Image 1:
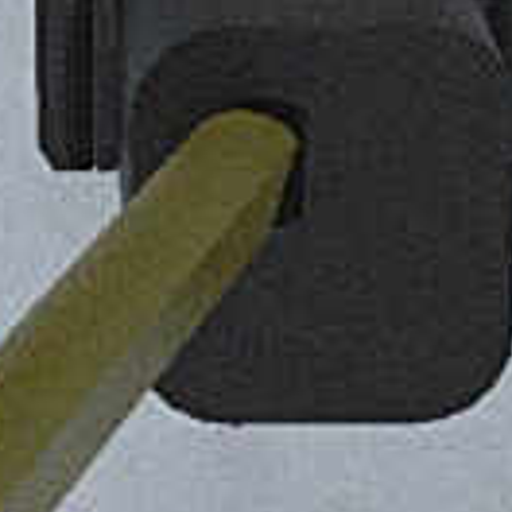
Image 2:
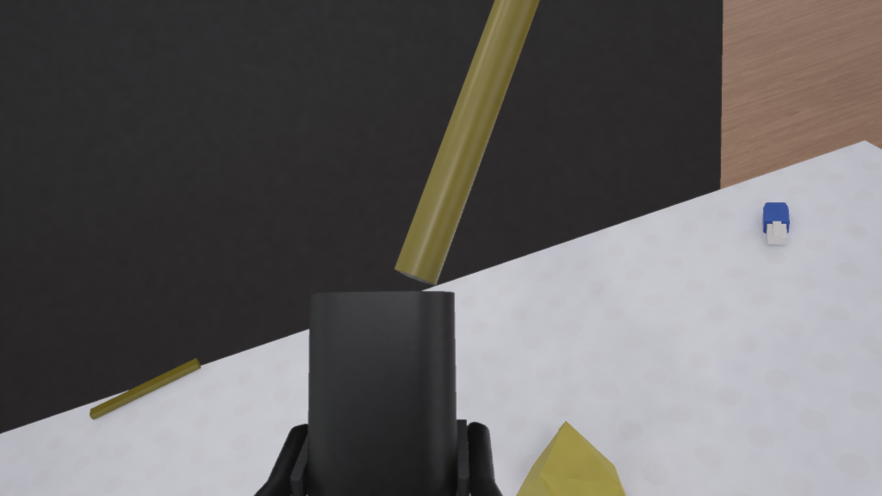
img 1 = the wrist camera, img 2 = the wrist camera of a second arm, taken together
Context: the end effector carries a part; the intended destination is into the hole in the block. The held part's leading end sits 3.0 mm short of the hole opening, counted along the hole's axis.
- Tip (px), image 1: [246, 174]
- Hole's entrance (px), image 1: [262, 165]
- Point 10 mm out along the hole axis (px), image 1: [274, 220]
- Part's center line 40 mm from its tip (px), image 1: [26, 437]
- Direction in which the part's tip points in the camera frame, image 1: [0.38, -0.26, 0.89]
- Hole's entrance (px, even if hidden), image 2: [406, 293]
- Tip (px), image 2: [413, 277]
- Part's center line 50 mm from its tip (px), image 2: [502, 34]
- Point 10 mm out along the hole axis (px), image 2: [406, 239]
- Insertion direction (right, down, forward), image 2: [0.01, 0.99, -0.12]
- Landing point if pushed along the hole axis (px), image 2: [413, 293]
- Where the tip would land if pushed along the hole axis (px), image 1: [243, 158]
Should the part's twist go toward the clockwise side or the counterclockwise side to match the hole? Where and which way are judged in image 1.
counterclockwise
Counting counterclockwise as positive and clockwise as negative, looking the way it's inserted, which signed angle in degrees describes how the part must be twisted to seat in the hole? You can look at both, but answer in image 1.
16°
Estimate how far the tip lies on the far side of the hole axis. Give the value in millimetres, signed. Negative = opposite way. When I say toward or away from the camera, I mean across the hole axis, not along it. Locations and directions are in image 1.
-1
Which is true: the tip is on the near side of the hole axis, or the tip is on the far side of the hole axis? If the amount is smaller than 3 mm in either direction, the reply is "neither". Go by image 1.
neither
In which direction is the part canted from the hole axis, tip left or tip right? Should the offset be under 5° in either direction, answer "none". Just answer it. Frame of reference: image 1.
Right
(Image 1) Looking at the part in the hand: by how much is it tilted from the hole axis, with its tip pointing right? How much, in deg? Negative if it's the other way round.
+20
